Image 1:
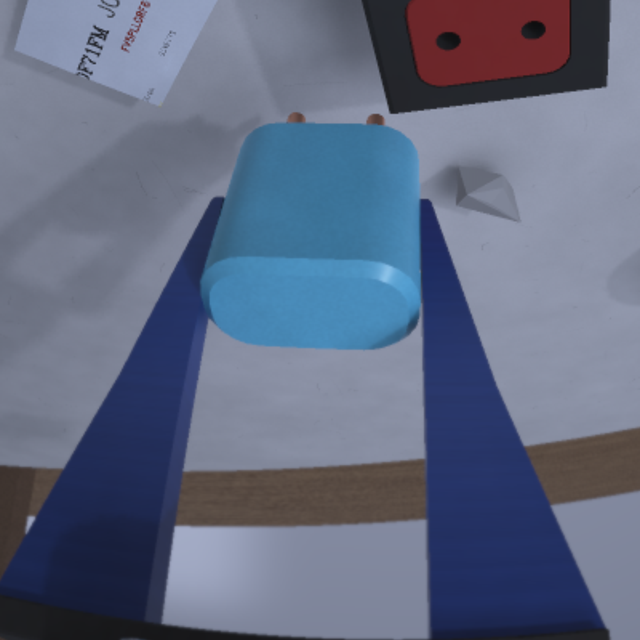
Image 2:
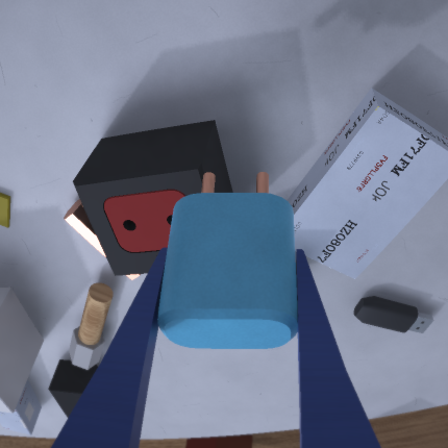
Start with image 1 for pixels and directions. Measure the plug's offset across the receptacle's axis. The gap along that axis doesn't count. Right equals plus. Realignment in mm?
36.3 mm

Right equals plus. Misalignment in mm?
-36.3 mm

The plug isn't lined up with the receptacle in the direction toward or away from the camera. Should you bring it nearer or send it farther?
Nearer

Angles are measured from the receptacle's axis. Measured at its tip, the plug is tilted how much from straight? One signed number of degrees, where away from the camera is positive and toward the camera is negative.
+14°

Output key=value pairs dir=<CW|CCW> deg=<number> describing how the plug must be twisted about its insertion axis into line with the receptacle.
dir=CCW deg=10
